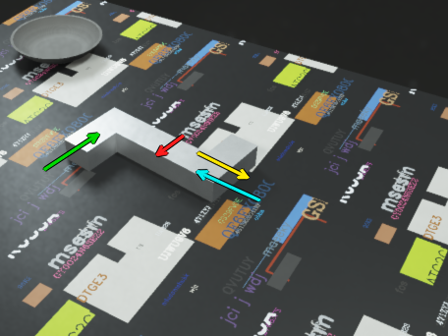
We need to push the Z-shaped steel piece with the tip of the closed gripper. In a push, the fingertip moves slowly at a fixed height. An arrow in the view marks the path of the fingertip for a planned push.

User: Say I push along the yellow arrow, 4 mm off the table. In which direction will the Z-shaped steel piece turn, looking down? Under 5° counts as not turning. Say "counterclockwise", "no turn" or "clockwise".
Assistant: clockwise
